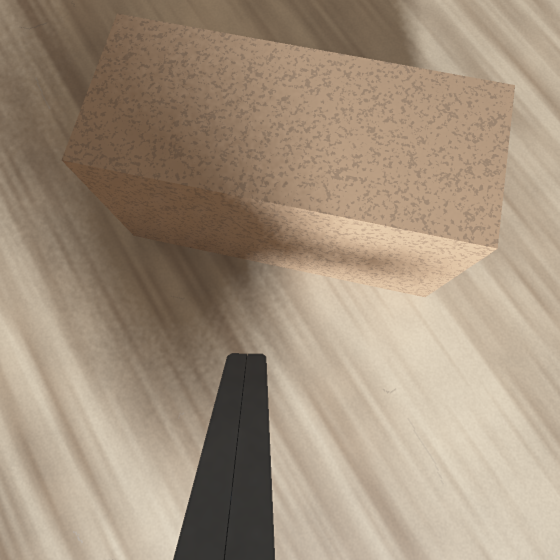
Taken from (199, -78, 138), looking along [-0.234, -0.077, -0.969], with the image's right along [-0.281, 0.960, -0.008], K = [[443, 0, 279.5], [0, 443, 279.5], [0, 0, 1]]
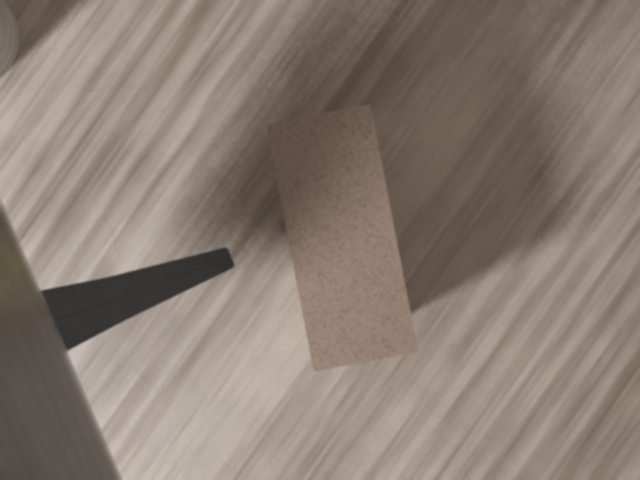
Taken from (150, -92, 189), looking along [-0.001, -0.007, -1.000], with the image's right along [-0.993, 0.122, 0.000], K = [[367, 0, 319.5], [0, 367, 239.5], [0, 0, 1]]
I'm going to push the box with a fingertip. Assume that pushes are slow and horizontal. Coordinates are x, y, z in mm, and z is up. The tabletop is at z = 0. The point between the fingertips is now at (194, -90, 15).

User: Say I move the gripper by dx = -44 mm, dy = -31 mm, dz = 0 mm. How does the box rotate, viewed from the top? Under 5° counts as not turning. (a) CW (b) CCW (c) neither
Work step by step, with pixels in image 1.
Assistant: The push goes from (247, 359) to (194, 188).
In image 1, it goes mostly up.
The center of mass is at (290, 173). Projected to the push's height, it's at (290, 188).
The push's line passes left of the center of mass.
Pushing up, left of the center of mass, turns it clockwise.
Answer: a
